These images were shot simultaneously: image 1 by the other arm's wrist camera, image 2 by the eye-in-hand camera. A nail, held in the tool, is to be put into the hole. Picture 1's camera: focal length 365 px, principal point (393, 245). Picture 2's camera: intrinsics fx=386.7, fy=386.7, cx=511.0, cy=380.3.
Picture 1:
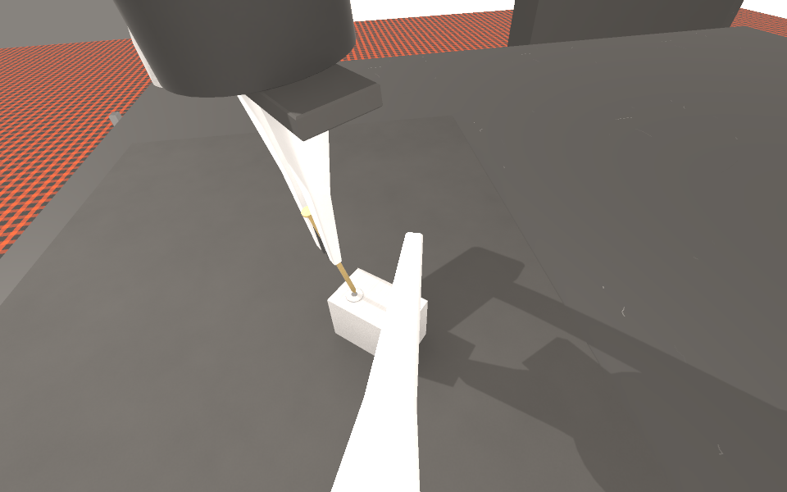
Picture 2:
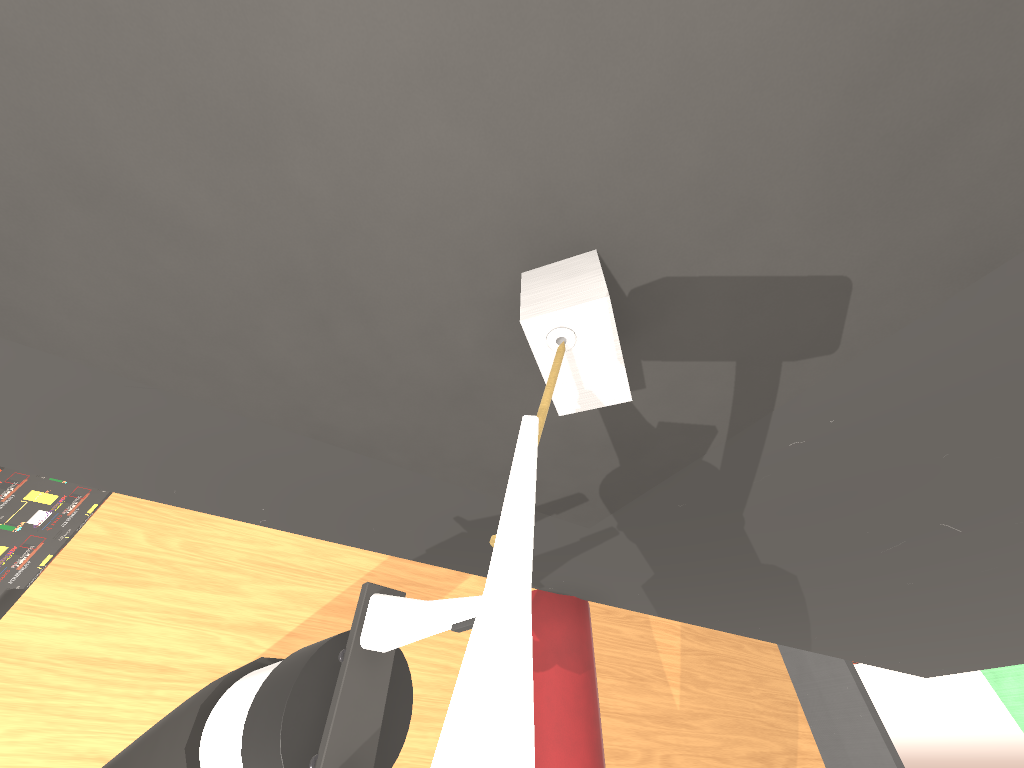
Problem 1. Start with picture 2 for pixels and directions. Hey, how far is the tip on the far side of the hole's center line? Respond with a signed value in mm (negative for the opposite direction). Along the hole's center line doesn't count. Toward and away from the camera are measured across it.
0

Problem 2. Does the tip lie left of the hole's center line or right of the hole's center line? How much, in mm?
Right, 1 mm

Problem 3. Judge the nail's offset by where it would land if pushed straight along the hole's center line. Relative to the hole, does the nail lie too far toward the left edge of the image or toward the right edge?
It lies too far toward the right edge.
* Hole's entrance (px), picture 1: (354, 294)
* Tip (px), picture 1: (355, 293)
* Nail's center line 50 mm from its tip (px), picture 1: (325, 240)
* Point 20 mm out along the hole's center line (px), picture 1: (350, 270)
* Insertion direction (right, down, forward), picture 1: [0.03, 0.73, 0.69]
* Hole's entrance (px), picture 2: (561, 341)
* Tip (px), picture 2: (563, 341)
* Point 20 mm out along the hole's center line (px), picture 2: (565, 382)
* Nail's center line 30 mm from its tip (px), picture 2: (544, 406)
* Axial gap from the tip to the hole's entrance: 0 mm
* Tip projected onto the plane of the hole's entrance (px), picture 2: (563, 341)
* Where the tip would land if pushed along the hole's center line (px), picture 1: (355, 293)

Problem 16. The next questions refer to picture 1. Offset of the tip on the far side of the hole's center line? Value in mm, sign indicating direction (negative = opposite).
0
